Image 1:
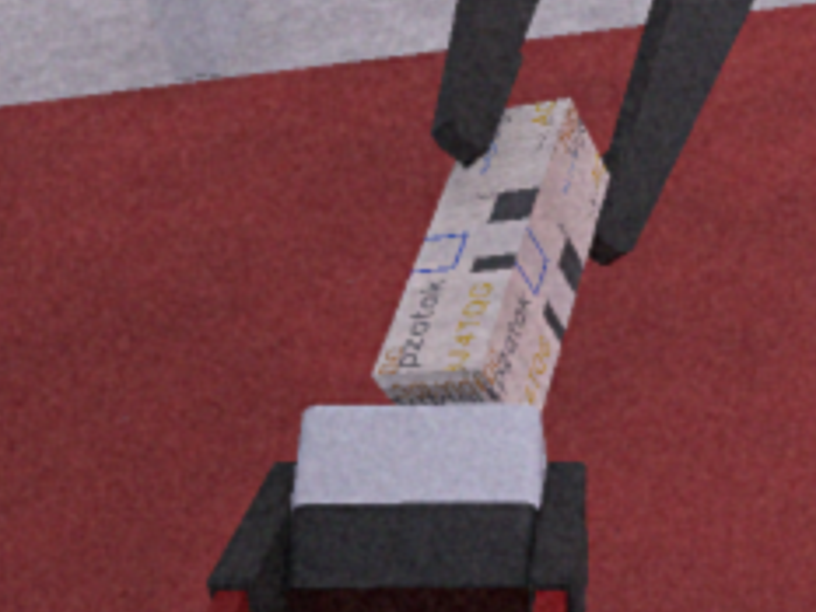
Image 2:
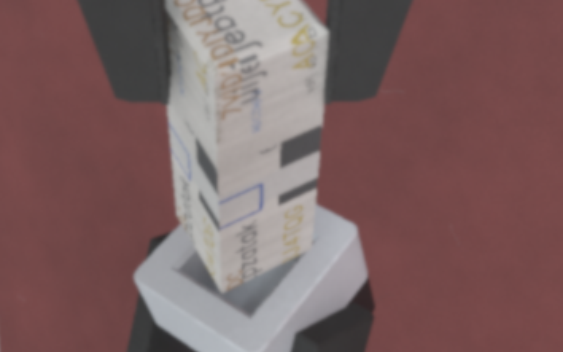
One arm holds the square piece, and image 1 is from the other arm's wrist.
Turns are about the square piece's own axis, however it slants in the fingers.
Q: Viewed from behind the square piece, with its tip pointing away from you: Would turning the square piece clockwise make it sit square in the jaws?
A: yes
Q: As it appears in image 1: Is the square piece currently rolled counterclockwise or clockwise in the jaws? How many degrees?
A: clockwise, 28 deg
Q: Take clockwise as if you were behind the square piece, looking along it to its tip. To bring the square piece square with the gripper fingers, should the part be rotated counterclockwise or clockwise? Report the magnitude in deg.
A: clockwise, 28 deg
